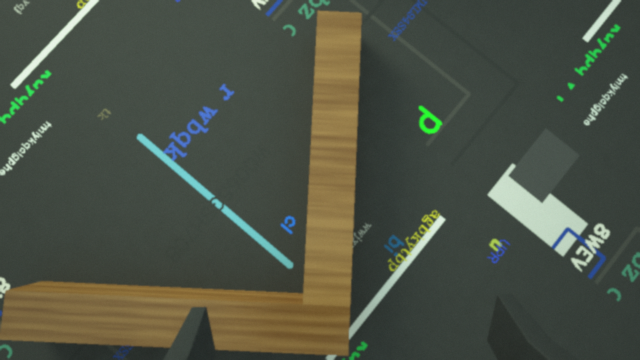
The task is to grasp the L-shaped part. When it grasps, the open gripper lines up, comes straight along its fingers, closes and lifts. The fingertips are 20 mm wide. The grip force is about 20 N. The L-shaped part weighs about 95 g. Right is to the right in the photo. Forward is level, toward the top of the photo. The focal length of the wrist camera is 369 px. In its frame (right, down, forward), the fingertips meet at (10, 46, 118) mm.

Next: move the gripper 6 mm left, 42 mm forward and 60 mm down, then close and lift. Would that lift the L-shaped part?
Yes

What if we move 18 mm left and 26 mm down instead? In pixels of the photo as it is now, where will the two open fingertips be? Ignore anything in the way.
(185, 309) and (415, 299)

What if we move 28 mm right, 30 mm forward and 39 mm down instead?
(302, 230) and (510, 221)

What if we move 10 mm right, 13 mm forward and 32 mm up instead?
(216, 317) and (594, 301)

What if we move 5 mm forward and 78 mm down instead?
(253, 274) and (422, 267)

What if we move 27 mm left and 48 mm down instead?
(182, 296) and (382, 288)

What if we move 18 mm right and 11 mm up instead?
(262, 342) and (569, 328)
